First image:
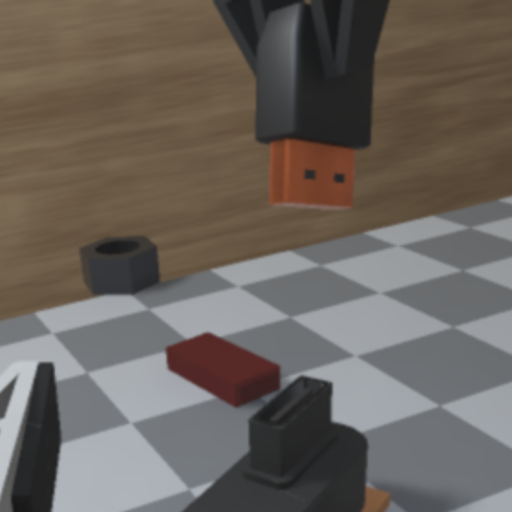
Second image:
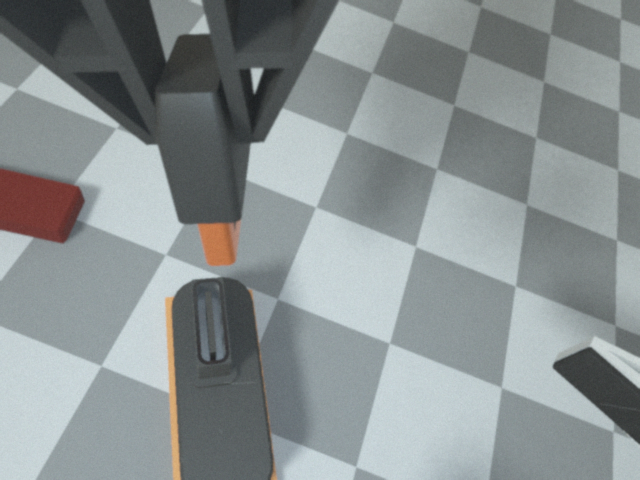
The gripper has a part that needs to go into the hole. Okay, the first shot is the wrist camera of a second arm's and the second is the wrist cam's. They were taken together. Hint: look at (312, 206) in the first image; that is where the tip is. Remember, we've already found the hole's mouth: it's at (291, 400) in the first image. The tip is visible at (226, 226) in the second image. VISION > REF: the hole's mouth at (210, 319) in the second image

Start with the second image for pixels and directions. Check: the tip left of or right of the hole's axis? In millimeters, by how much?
right, 2.6 mm
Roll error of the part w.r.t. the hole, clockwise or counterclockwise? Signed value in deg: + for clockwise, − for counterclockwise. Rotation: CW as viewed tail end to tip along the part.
11
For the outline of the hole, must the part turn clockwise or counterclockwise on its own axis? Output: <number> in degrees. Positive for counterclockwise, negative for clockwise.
11
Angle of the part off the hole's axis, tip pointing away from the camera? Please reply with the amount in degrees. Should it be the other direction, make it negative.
-17
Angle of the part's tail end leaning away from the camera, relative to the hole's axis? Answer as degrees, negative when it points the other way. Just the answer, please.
17
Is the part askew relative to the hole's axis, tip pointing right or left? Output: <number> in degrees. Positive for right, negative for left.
10
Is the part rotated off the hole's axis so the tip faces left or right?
right
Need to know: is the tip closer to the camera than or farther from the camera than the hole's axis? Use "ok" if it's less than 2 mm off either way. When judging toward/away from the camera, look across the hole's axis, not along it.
farther
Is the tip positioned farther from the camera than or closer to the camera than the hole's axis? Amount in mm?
farther, 3.7 mm
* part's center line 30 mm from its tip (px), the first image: (317, 43)
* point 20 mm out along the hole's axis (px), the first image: (291, 318)
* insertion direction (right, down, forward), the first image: [0.10, 0.85, 0.51]
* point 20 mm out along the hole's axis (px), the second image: (211, 290)
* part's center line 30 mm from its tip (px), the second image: (200, 87)
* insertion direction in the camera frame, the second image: [-0.19, 0.48, 0.86]
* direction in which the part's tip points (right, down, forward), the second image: [0.01, 0.72, 0.70]
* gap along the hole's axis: 43.3 mm
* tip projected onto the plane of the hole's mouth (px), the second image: (221, 307)
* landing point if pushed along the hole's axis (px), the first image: (310, 397)
